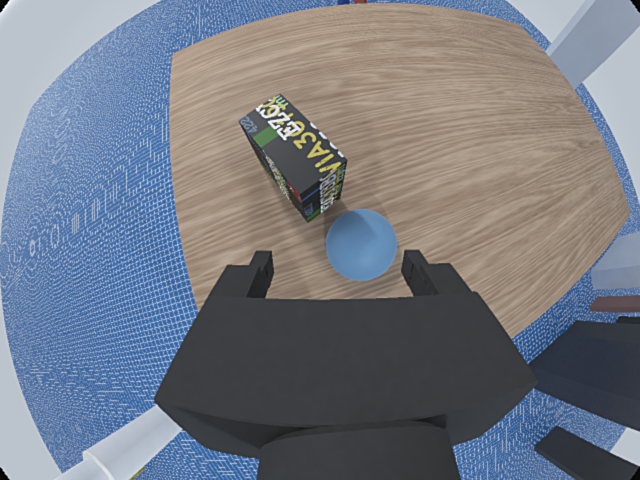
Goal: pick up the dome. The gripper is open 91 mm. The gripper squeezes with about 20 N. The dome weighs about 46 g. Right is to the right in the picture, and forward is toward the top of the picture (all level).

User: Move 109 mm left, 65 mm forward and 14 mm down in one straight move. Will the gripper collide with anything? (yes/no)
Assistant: yes

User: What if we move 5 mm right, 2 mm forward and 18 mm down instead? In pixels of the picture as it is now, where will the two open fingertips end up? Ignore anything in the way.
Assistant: [284, 260] and [401, 259]

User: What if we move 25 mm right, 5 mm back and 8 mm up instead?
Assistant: [308, 268] and [438, 265]

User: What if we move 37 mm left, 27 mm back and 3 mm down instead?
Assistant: [225, 297] and [351, 300]

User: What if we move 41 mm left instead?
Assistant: [219, 260] and [345, 261]

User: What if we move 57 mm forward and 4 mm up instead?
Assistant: [275, 183] and [398, 183]

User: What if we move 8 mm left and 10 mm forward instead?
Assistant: [261, 247] and [391, 246]

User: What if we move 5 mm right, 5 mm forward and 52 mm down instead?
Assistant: [290, 260] and [389, 259]
